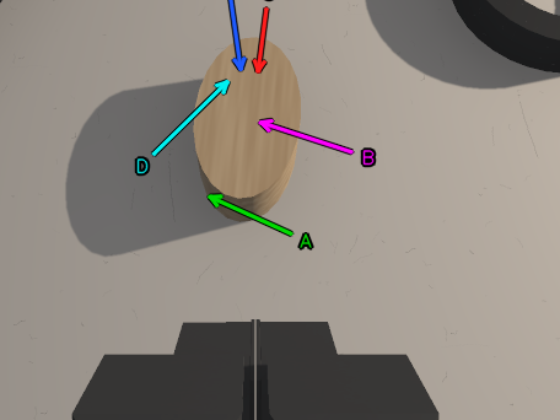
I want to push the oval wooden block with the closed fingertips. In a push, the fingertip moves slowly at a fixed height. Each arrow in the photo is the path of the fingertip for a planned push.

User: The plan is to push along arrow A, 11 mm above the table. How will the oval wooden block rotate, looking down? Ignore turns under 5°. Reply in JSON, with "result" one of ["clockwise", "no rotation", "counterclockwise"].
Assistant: {"result": "clockwise"}

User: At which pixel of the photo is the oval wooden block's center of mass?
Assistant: (247, 128)

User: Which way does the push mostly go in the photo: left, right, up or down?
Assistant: left

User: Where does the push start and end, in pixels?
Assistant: From (291, 233) to (210, 196)
